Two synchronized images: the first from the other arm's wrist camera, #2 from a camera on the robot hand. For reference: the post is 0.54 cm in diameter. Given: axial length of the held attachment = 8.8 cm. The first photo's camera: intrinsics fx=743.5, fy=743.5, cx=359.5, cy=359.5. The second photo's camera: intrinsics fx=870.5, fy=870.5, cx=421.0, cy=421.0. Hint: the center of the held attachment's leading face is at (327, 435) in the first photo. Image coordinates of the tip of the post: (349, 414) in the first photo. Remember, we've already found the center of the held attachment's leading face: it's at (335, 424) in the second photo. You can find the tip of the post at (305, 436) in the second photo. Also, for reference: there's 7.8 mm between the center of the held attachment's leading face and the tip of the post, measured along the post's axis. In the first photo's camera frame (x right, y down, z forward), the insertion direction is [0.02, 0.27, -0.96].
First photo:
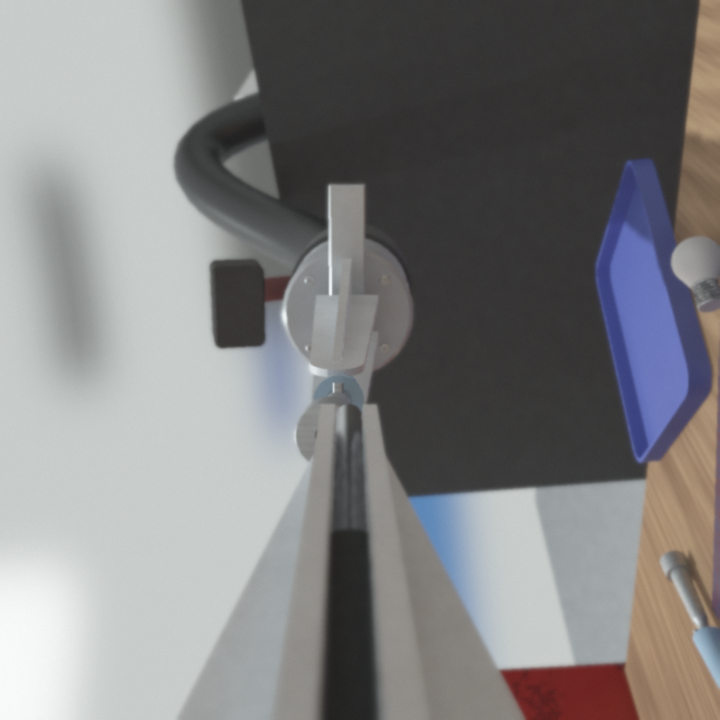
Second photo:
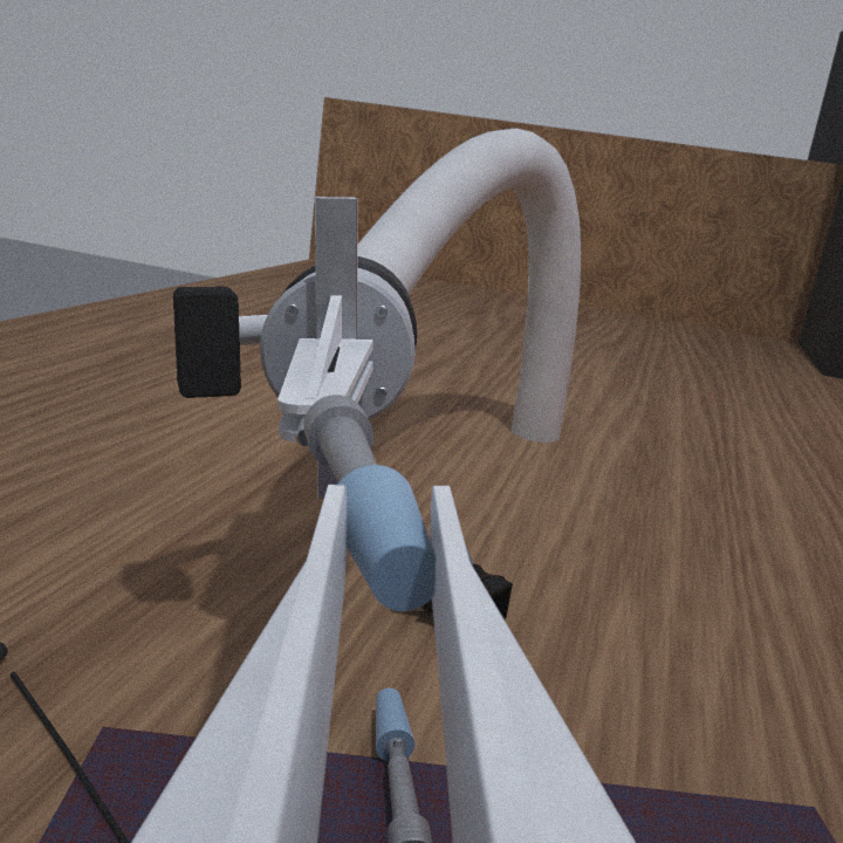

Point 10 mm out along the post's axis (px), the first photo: (349, 399)
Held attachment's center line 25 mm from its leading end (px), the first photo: (333, 418)
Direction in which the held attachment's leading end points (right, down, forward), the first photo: [-0.02, 0.09, -1.00]
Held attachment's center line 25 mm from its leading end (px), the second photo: (348, 454)
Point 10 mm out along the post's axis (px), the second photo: (301, 446)
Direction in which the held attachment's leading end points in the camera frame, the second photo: [-0.21, -0.26, 0.94]
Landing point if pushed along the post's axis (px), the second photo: (336, 417)
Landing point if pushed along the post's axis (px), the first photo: (326, 448)

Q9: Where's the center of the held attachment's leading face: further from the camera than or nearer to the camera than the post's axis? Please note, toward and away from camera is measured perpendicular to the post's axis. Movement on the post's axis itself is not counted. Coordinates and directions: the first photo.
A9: Further

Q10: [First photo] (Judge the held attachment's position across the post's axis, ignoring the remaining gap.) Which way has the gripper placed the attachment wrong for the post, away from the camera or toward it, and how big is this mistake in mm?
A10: Away from the camera, 8.3 mm.

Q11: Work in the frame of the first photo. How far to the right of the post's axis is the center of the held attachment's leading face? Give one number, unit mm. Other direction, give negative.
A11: -4.8

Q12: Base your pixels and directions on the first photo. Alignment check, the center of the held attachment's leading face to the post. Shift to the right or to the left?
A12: Right

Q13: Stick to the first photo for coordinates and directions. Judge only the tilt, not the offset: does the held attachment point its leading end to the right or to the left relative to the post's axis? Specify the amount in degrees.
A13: 2° left

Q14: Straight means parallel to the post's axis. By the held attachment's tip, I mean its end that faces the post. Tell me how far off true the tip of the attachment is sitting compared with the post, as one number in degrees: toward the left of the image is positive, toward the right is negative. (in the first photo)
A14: 2°

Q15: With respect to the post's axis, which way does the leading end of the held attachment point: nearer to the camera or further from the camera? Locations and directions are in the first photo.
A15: Nearer

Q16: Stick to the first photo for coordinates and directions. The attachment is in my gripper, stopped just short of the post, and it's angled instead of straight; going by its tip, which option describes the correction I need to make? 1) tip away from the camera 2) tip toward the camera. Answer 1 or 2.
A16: 1

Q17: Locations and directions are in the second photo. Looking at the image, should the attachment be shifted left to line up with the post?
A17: Yes

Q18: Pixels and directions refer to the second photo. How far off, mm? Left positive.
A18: -8.1 mm

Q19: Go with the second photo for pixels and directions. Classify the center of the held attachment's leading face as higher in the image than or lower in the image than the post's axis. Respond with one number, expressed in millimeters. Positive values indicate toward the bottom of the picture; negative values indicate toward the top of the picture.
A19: -4.9

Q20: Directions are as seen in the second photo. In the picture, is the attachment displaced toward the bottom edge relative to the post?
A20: No
